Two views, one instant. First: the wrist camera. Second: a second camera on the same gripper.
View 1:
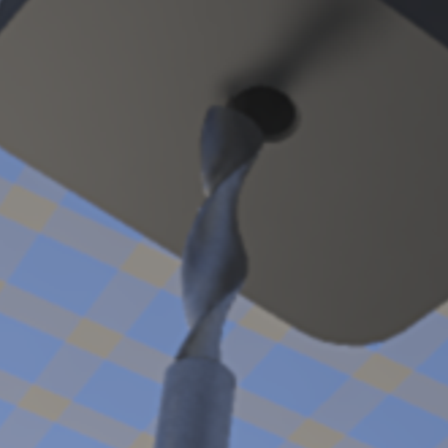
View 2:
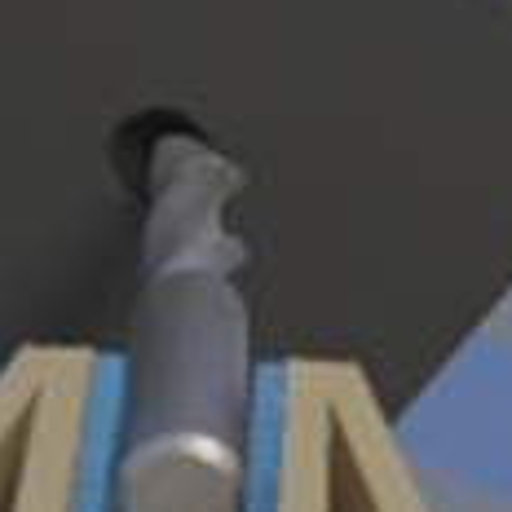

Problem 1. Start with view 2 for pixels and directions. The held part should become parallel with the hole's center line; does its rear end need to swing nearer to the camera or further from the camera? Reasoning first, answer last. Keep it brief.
If it were straight, the held part would be seen about 22° from end-on
It's seen about 16° from end-on
Its rear end leans 22 - 16 = 6° nearer to the camera, so its leading end points further from the camera
Answer: Further
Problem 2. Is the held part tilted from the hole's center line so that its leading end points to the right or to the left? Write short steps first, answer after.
Leading end at (197, 166)
50 mm back along its center line: (186, 385)
If it were straight, that would be at (213, 463)
The difference has a component of 23.7 px to the left
At about 15.56 px/mm, that's 23.7 / 15.56 = 1.5 mm
Its rear end leans asin(1.5 / 50) = 2° that way, so its leading end points to the right
Answer: Right
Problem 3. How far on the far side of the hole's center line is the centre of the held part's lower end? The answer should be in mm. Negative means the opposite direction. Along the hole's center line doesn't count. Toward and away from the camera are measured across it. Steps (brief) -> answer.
View 2: leading end at (197, 166), hole at (157, 159)
View 1: leading end at (234, 121), hole at (262, 114)
Let g be the gap along the axis, d the offset away from view 2's camera, and s the offset to the right in view 2
s ≈ 3.4 mm
In view 2 it looks 0.7 mm out along the axis: 0.38 g + 0.93 d - 0.02 s = 0.7
In view 1 it looks 1.4 mm out along the axis: 0.65 g - 0.75 d + 0.12 s = 1.4
Solving: g = 1.7 mm, d = 0.1 mm
Answer: 0.1
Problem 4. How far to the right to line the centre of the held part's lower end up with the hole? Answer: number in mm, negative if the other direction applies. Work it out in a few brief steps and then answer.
Leading end at (197, 166), hole at (157, 159)
Gap along the axis ≈ 1.7 mm
Pushed straight in, it lands at (197, 159)
Its miss has a component of 39.7 px to the right
Scale that way ≈ 11.83 px/mm
Offset = 39.7 / 11.83 = 3.4 mm
Answer: -3.4
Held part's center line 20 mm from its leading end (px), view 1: (217, 245)
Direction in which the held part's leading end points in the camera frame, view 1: [0.10, -0.76, 0.65]
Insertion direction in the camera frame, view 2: [-0.05, -0.27, 0.96]
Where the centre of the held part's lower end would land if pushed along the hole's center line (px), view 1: (236, 112)
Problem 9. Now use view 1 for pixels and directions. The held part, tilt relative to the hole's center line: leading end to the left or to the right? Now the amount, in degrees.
3° left
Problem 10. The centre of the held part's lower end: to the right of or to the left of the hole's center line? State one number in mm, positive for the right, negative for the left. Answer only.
-3.3
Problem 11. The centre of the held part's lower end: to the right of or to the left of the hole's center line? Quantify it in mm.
3.3 mm left
